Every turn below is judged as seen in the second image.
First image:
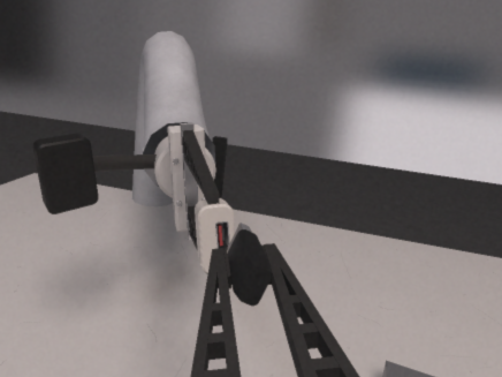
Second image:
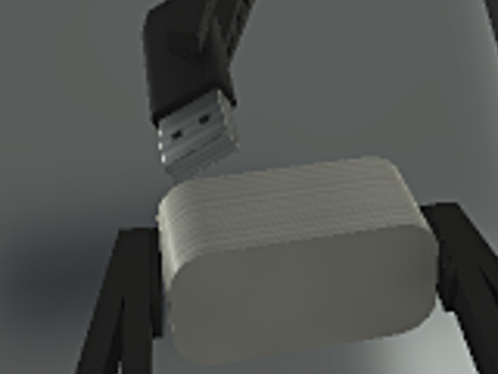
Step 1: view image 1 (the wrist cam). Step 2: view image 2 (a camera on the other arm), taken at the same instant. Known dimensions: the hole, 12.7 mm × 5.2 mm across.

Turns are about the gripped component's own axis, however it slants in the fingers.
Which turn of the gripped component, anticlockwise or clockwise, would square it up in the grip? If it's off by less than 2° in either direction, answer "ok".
Clockwise
